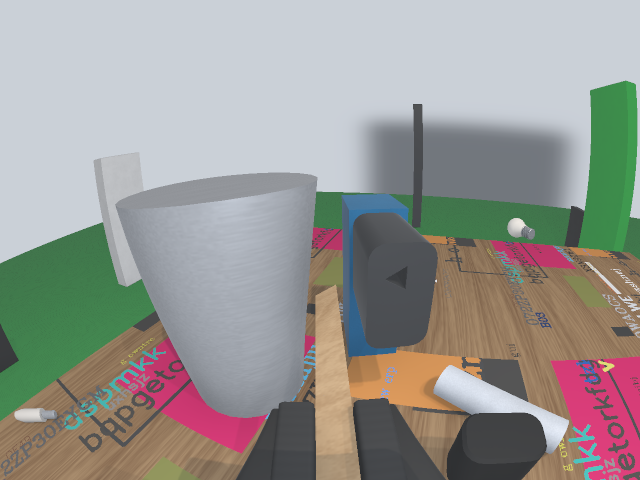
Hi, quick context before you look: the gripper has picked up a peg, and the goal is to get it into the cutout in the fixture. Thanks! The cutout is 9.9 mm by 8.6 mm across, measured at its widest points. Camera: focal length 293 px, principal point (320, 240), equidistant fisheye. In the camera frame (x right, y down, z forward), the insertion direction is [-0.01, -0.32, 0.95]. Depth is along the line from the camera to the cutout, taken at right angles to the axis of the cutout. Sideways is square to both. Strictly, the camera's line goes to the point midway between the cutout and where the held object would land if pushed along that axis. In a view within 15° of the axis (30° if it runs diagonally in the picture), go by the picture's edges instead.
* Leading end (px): (329, 295)
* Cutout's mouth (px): (399, 278)
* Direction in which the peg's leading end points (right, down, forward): [-0.01, -0.32, 0.95]
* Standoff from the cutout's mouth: 12 mm
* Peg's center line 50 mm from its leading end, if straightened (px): (338, 414)

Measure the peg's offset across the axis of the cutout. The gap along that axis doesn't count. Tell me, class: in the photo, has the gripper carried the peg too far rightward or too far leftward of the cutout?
It has carried it too far leftward.

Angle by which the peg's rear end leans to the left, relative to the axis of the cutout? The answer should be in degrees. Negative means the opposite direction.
0

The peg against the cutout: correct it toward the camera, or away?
away
